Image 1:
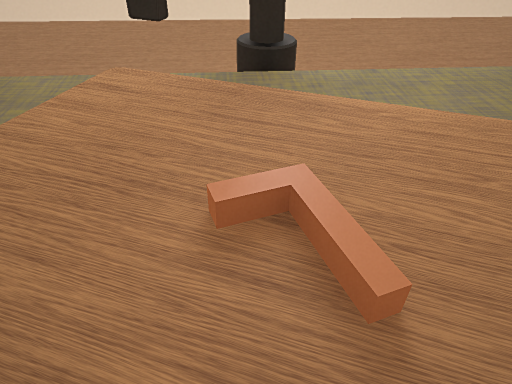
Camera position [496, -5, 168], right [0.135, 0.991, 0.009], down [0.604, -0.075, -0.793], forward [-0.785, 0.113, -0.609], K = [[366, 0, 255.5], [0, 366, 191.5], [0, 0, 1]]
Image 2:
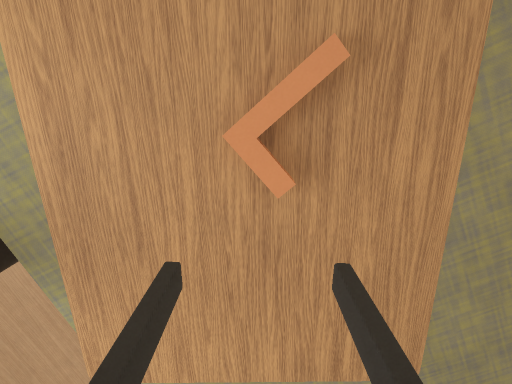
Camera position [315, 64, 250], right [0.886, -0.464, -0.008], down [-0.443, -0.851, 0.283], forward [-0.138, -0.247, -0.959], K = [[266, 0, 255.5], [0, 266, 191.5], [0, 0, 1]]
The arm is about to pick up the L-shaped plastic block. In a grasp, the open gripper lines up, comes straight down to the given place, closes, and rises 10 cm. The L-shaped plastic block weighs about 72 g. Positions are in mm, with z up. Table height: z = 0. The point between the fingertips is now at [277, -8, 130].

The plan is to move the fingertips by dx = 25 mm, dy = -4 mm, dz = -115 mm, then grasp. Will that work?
No.
